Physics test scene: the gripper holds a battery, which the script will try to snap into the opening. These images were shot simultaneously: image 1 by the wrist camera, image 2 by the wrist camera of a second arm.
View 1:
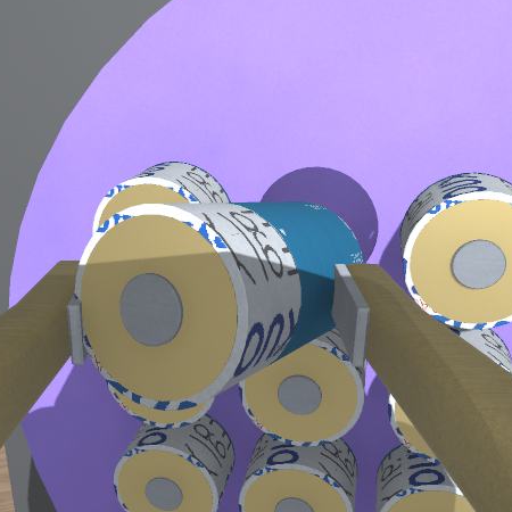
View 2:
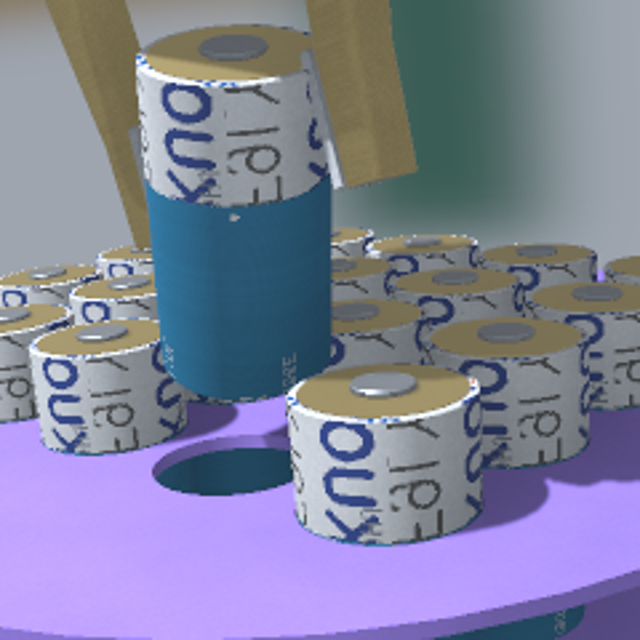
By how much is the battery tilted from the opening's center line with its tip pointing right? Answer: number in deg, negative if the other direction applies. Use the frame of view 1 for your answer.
+18

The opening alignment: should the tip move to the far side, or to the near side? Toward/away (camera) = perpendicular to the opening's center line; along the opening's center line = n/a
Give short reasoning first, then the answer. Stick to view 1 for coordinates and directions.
View 1: tip at [297, 269], opening at [315, 228]
View 2: tip at [247, 352], opening at [235, 463]
Let g be the gap along the axis, d the offset away from view 1's camera, and s the offset to the right in view 1
s ≈ -0.2 mm
In view 1 it looks 10.8 mm out along the axis: 0.28 g + 0.96 d = 10.8
In view 2 it looks 21.3 mm out along the axis: 0.94 g + 0.14 d + 0.32 s = 21.3
Solving: g = 22.0 mm, d = 4.8 mm
So: near side

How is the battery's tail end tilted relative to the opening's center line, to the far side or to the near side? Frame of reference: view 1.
near side

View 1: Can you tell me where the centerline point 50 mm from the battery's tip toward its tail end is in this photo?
[189, 299]

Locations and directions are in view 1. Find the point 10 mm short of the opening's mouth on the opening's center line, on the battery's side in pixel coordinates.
[311, 238]

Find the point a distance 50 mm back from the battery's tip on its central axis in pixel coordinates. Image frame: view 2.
[235, 111]

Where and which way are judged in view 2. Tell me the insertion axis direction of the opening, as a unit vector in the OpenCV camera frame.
[0.07, 0.95, 0.29]

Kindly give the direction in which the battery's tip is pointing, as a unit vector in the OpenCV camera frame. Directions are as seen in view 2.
[0.01, 0.81, 0.58]

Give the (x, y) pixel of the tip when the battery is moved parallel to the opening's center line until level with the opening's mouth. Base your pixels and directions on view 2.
[256, 458]

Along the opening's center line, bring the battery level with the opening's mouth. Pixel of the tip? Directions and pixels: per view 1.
[308, 243]

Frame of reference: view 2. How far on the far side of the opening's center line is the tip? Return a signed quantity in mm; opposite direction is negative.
+1.8

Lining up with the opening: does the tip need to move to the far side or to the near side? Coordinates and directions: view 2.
near side
